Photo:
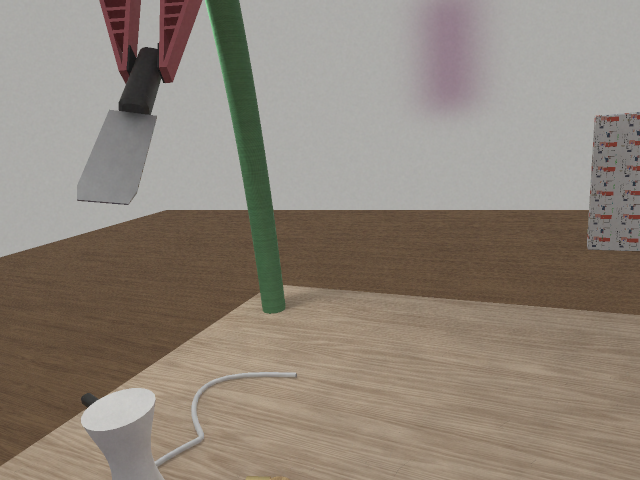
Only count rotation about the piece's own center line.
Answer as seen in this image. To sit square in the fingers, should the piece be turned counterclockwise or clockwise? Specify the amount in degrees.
14.4° counterclockwise
